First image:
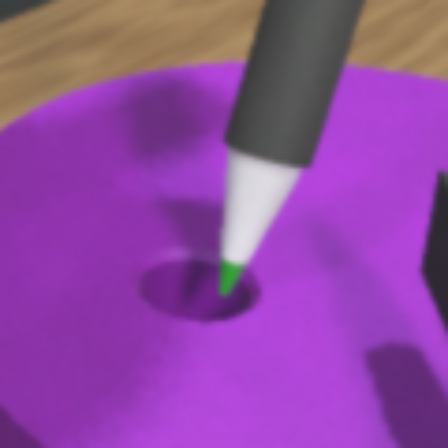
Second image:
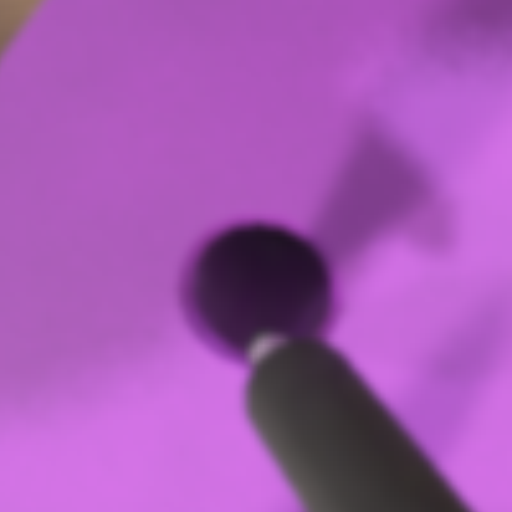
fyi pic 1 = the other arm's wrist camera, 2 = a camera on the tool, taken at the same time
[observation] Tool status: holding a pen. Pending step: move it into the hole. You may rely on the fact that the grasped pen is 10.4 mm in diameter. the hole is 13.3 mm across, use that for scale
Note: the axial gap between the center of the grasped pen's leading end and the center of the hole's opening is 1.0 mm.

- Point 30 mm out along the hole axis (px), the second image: (217,420)
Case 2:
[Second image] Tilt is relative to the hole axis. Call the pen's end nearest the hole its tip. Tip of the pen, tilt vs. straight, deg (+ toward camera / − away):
-10°
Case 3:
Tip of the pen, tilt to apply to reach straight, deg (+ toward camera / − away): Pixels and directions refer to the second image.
10°
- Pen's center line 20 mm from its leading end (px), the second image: (308,404)
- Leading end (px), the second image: (261,339)
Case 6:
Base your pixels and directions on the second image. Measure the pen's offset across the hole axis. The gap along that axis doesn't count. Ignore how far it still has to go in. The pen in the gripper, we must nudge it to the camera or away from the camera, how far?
To the camera, 4.0 mm.
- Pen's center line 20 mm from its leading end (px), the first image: (274,128)
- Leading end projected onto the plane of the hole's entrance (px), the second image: (262,335)
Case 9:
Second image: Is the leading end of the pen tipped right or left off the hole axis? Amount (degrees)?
16° left
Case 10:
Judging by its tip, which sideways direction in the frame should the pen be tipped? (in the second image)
Right
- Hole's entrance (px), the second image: (260,292)
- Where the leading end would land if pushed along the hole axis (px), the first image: (222,299)
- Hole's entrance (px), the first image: (195,283)
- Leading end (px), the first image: (223,292)
